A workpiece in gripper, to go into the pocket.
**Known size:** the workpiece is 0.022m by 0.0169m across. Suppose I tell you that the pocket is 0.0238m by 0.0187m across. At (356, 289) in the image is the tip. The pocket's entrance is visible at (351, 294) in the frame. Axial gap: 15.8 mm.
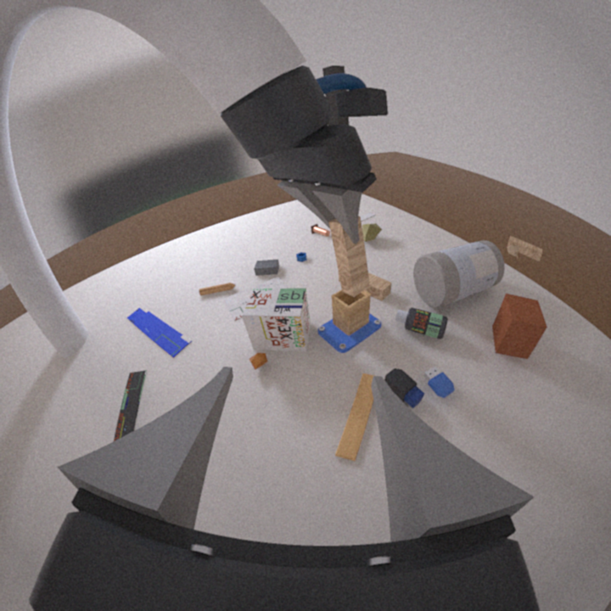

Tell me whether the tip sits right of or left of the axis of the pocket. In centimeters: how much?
right, 0.49 cm
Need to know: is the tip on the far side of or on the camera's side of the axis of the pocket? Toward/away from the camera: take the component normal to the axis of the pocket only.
camera's side
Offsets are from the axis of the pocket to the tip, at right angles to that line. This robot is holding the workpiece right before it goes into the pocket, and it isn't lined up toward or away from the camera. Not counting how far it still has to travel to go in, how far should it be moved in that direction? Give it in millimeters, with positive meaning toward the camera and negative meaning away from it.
-11.1 mm
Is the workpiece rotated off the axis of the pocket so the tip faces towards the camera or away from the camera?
towards
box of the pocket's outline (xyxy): [336, 286, 365, 304]
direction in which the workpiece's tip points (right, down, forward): [0.22, 0.82, 0.52]
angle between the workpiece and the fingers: 23.1°
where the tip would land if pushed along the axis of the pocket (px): (355, 301)
